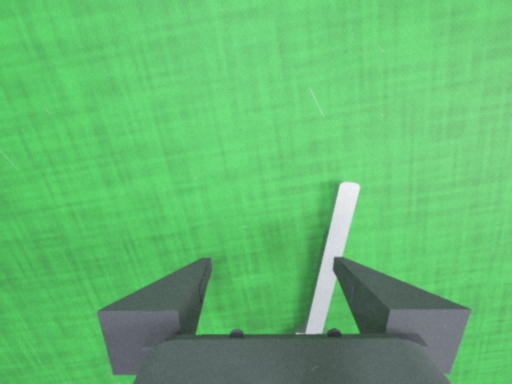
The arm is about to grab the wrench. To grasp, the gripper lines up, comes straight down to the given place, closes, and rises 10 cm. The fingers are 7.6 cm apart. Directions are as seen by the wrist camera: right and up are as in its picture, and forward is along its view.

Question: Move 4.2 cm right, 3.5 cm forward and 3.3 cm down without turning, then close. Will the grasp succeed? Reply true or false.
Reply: true
